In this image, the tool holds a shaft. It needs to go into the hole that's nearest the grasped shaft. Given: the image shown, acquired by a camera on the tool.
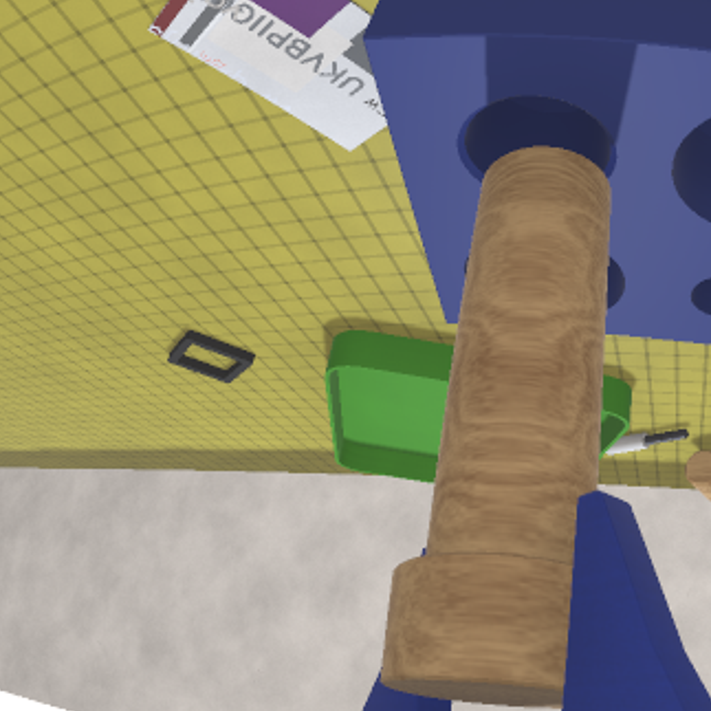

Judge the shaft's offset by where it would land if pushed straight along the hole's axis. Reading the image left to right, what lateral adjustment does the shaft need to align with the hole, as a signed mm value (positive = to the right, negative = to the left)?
-3 mm
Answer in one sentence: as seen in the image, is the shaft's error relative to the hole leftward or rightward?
Its error is rightward.
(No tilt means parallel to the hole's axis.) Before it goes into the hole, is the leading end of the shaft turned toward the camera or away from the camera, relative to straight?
away
